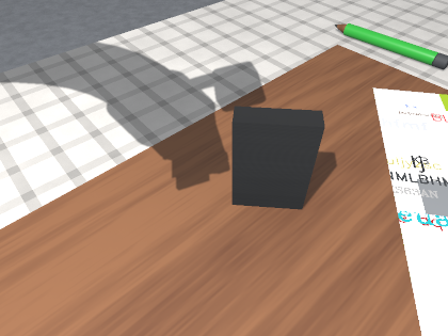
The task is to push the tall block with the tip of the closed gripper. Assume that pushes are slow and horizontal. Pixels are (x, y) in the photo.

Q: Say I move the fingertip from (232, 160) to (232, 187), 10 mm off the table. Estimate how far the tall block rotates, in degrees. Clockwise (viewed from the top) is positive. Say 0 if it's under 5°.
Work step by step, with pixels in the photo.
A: In the photo, it goes mostly down.
The center of mass is at (271, 163). Projected to the push's height, it's at (268, 189).
The push's line passes left of the center of mass.
Pushing down, left of the center of mass, turns it counterclockwise.
Answer: -26
